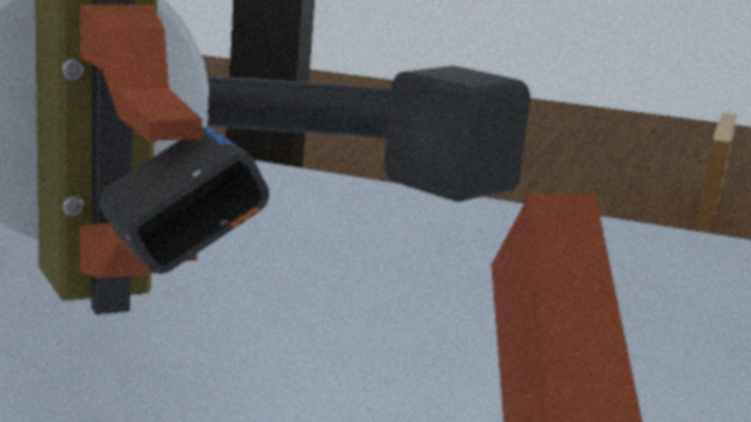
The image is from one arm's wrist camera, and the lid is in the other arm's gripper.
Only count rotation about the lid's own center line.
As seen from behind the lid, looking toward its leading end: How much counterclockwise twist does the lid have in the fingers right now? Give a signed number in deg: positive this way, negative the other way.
-30.8
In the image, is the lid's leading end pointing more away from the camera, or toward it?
Toward
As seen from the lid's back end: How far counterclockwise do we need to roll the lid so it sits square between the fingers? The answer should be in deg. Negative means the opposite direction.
30.8
